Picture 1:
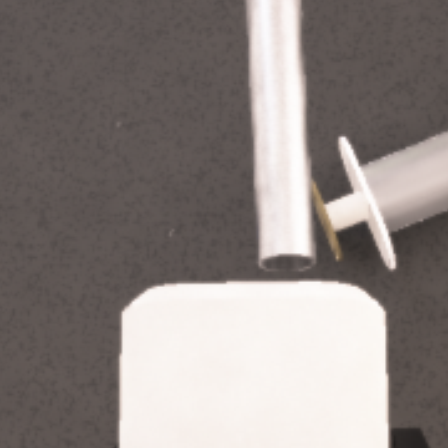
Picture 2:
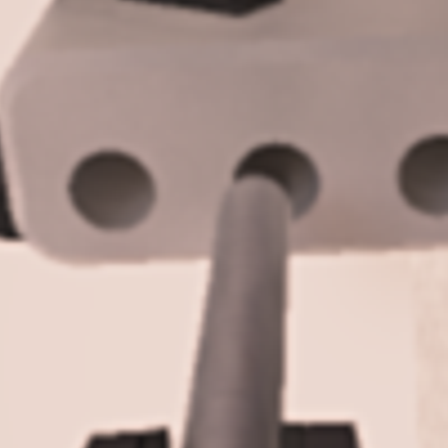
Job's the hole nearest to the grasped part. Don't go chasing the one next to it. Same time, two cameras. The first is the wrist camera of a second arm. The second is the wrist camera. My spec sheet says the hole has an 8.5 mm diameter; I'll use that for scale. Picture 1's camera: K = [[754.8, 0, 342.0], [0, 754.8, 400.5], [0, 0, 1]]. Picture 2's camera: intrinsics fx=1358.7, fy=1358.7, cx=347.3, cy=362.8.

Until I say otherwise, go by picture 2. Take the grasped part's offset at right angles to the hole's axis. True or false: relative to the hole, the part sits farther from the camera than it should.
False
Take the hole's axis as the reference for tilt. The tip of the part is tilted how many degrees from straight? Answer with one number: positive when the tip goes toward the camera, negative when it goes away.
-3°
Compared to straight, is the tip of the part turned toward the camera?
No
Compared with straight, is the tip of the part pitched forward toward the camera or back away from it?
The tip is pitched back away from the camera.
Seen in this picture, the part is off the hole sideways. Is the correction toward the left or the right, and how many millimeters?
Toward the right, 1.8 mm
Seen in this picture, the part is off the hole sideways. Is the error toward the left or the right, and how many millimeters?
Toward the left, 1.8 mm
